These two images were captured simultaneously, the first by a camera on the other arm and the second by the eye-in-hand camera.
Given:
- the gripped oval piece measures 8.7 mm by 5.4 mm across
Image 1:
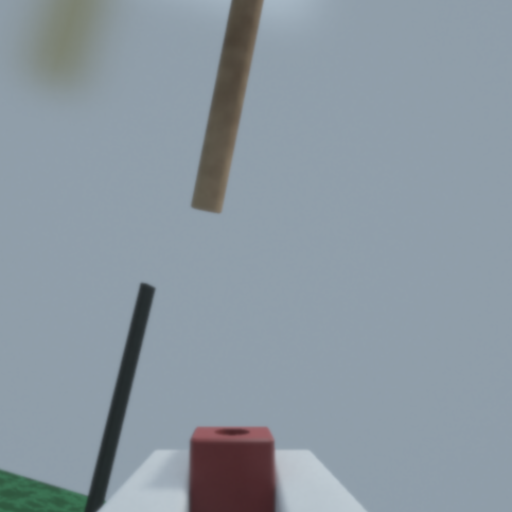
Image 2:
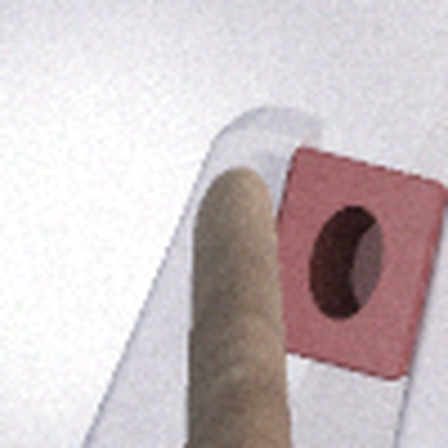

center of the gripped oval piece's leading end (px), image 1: (205, 210)
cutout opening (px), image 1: (232, 431)
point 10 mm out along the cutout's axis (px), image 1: (232, 367)
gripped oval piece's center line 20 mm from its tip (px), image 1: (228, 96)
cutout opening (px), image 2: (346, 262)
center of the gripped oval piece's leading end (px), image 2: (234, 230)
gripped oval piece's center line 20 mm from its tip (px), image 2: (235, 320)
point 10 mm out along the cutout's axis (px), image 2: (334, 261)
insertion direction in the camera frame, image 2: [0.12, 0.25, 0.96]
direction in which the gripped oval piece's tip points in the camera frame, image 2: [-0.02, -0.03, 1.00]
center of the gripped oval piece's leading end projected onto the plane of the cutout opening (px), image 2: (293, 239)
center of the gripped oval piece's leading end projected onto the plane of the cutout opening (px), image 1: (203, 431)

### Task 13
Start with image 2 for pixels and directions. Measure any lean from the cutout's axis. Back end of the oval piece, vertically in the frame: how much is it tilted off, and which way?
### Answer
16°, down

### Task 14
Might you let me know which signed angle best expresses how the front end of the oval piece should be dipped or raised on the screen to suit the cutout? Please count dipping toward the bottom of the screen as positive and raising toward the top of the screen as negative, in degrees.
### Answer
+16°

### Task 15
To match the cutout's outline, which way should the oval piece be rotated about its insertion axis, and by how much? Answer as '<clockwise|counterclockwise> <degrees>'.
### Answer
clockwise 6

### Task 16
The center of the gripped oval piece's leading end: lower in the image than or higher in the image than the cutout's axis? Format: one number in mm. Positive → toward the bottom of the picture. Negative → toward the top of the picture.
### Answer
-1.8

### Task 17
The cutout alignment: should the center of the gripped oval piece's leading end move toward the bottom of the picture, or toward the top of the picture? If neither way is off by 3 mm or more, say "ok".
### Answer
ok

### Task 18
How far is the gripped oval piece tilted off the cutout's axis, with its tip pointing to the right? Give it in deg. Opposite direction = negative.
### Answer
-7

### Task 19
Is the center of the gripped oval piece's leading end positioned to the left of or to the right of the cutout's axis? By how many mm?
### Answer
4.2 mm left

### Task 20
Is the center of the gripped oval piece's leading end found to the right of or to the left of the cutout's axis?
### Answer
left
